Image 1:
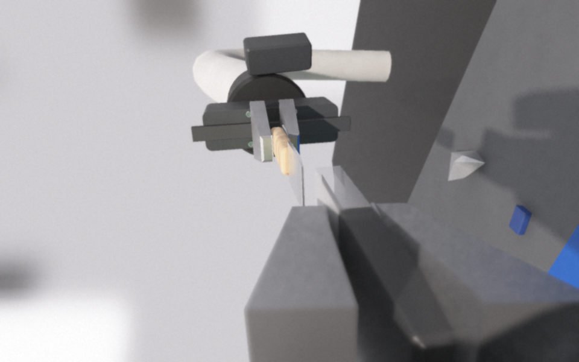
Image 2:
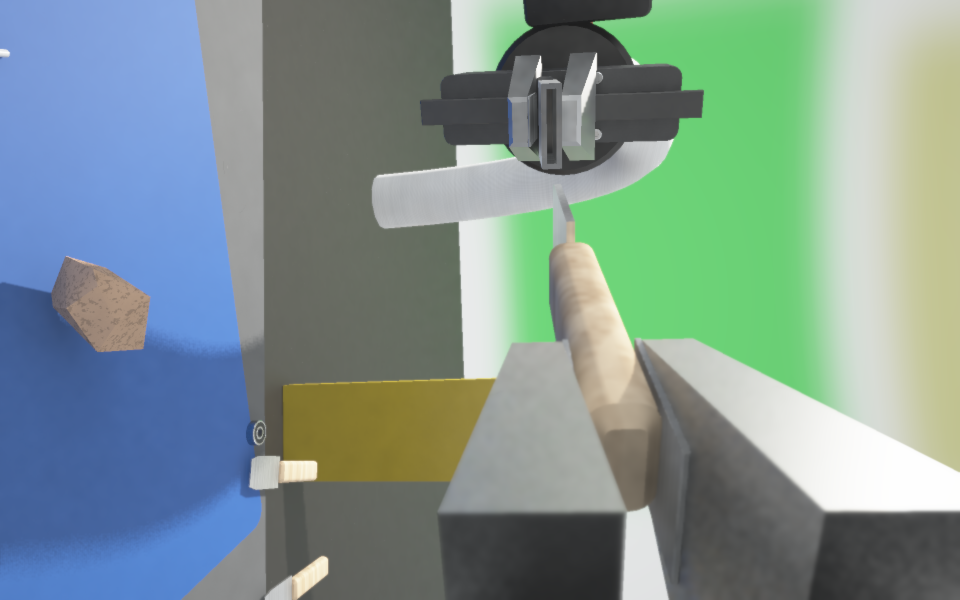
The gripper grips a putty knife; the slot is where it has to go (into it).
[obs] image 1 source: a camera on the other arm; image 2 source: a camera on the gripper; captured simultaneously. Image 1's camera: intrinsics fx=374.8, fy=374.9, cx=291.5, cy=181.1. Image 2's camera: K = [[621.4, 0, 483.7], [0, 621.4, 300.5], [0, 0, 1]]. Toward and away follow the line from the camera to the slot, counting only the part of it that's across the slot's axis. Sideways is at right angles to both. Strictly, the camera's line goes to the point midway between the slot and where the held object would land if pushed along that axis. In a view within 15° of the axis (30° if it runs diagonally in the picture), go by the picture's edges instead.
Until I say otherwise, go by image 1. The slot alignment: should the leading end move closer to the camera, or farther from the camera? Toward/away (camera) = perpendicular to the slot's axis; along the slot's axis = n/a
closer
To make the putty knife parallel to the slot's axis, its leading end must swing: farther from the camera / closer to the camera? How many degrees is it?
farther, 2 deg
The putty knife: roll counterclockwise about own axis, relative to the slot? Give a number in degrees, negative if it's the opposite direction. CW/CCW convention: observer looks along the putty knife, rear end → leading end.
0
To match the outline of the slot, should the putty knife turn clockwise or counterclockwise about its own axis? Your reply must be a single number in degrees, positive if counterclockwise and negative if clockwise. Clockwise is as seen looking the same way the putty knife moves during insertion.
0
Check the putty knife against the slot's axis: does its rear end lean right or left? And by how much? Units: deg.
left, 2 deg
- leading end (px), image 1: (303, 187)
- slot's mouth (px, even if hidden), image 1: (328, 215)
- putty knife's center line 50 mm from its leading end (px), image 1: (286, 156)
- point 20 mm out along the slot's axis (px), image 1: (313, 187)
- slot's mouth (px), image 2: (551, 127)
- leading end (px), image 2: (554, 220)
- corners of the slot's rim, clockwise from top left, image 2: (546, 89), (556, 88), (556, 163), (547, 164)
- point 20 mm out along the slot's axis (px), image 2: (555, 134)
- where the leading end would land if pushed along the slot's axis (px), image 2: (543, 176)
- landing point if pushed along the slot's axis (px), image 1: (337, 265)
